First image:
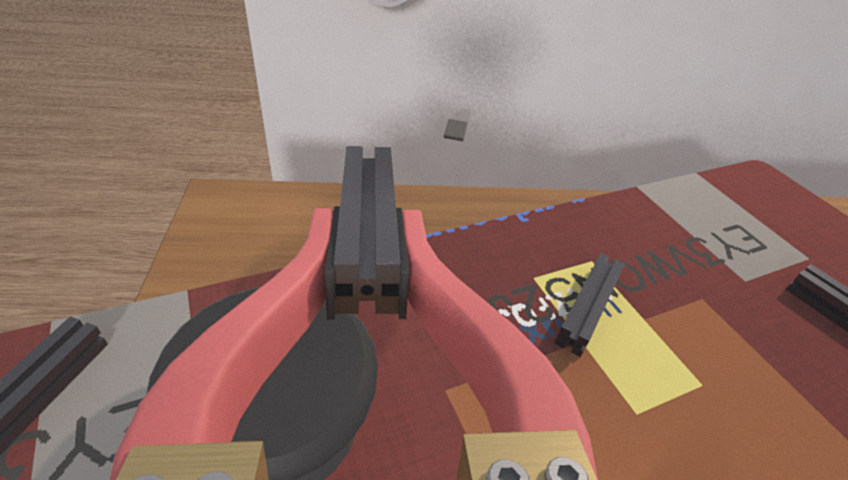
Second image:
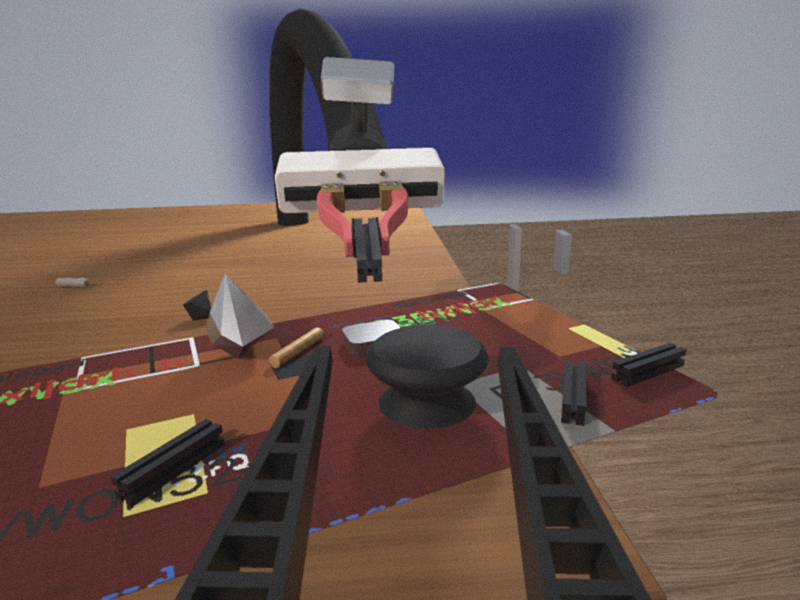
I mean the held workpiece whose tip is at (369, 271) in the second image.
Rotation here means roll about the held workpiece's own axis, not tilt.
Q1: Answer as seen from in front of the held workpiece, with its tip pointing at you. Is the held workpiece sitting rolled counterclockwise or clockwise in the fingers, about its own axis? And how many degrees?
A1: 0 degrees
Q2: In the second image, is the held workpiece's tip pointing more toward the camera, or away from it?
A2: Toward
